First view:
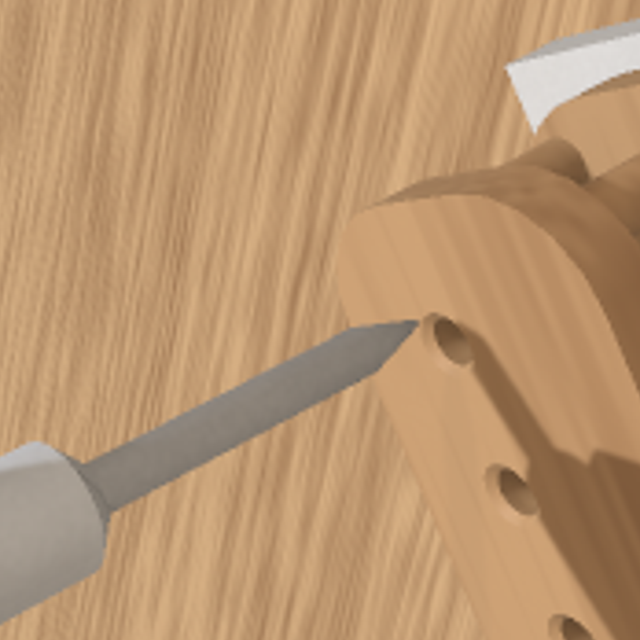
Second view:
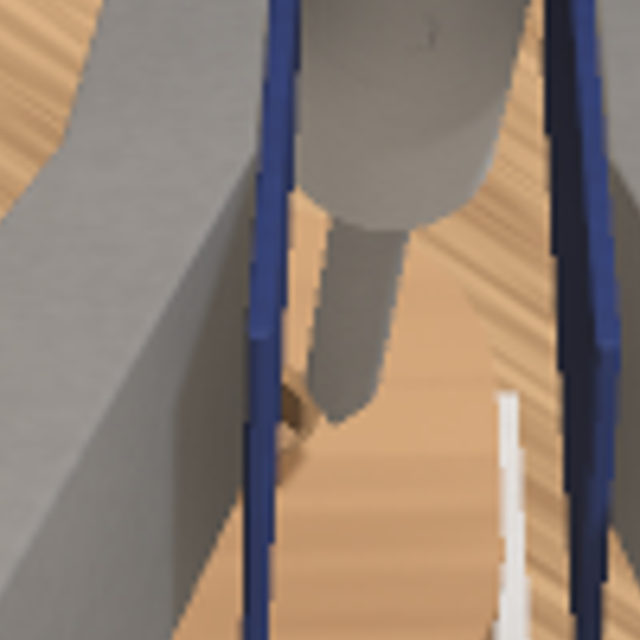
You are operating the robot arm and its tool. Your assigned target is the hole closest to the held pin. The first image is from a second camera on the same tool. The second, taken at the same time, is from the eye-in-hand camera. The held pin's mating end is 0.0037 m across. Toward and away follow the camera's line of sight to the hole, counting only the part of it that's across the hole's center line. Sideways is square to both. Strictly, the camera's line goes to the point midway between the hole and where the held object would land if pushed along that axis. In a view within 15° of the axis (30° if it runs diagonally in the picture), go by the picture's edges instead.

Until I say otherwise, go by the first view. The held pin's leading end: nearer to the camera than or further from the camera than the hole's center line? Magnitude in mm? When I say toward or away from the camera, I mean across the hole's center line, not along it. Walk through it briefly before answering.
The first view: leading end at (416, 322), hole at (446, 345)
The second view: leading end at (334, 421), hole at (266, 409)
Let g be the gap along the axis, d the offset away from the first view's camera, and s the offset downward in the first view
s ≈ -2.6 mm
In the first view it looks 1.0 mm out along the axis: 0.83 g + 0.56 d + 0.01 s = 1.0
In the second view it looks -0.6 mm out along the axis: 0.44 g + 0.86 d - 0.26 s = -0.6
Solving: g = 3.4 mm, d = -3.2 mm
Answer: 3.2 mm nearer
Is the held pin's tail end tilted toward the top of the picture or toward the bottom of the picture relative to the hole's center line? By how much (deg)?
2° up
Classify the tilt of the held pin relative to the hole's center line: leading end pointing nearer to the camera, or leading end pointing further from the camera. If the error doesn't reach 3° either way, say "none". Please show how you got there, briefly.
Leading end at (416, 322)
30 mm back along its center line: (105, 484)
If it were straight, that would be at (98, 506)
The difference has a component of 15.3 px nearer to the camera
At about 5.7 px/mm, that's 15.3 / 5.7 = 2.7 mm
Its tail end leans asin(2.7 / 30) = 5° that way, so its leading end points further from the camera
Answer: further
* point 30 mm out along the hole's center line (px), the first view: (139, 526)
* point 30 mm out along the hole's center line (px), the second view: (264, 116)
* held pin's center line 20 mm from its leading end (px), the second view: (363, 260)
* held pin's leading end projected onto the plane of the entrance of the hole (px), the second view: (333, 450)
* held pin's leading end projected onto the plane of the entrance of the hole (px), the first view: (448, 304)
